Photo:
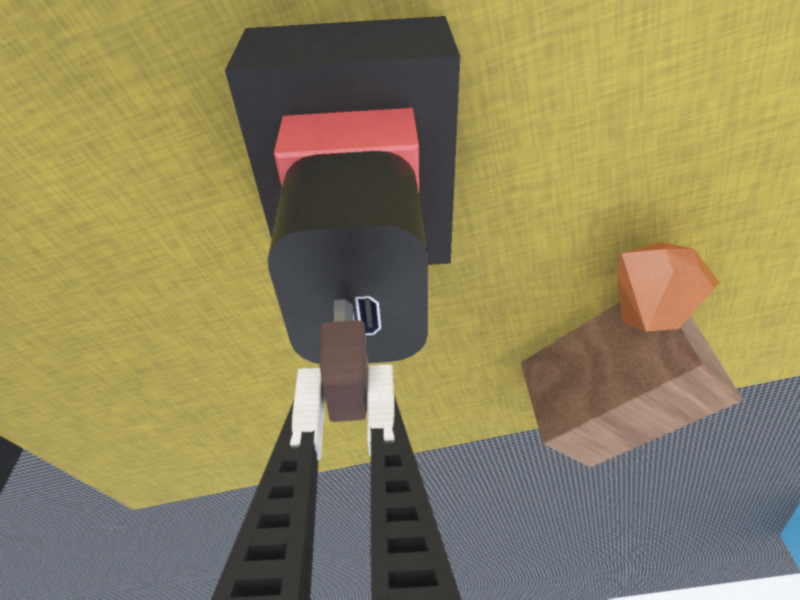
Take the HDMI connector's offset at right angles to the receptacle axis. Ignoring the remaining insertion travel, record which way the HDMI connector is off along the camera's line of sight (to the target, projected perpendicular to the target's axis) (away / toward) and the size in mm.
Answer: Toward, 3.5 mm
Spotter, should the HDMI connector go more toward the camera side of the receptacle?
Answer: No
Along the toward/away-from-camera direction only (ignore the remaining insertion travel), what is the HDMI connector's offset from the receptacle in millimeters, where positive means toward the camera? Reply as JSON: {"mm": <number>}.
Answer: {"mm": 3.5}
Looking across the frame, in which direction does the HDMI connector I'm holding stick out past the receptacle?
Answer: To the left.
